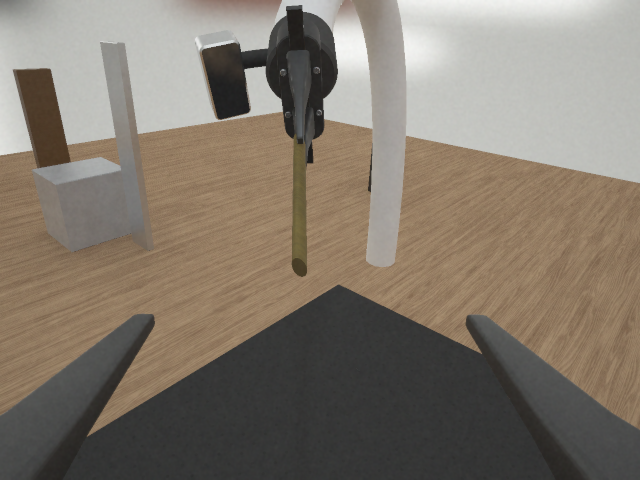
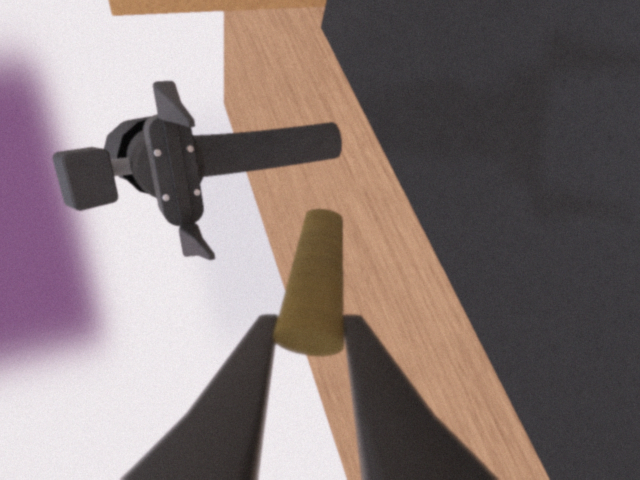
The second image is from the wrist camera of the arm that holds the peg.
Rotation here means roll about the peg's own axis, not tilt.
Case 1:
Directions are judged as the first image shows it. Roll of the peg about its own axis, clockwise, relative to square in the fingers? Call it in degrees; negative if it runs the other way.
-7
